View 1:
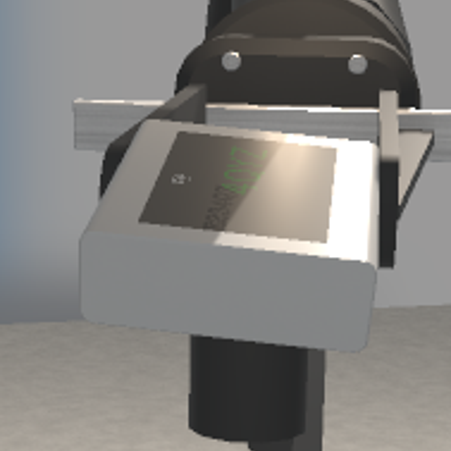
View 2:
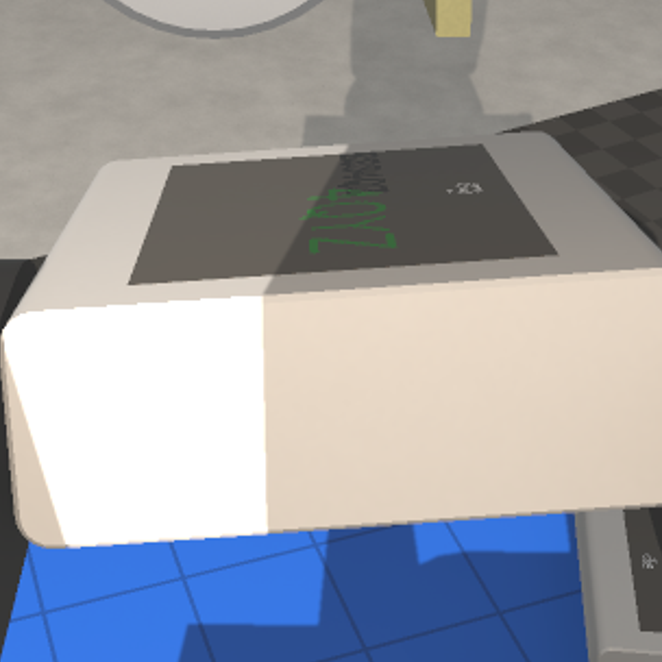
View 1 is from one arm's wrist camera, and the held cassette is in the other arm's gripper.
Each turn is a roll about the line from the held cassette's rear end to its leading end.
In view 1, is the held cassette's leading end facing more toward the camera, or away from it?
toward

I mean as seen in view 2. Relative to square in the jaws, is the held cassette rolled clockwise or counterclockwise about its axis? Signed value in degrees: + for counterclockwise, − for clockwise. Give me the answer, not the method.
+4.6

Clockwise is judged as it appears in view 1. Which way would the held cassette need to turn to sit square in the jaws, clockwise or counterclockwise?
counterclockwise

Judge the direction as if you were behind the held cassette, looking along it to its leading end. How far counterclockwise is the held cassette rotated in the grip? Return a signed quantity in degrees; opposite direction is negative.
+4.6

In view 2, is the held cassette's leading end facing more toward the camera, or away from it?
away

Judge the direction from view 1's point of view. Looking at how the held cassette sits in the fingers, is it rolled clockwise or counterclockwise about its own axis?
clockwise
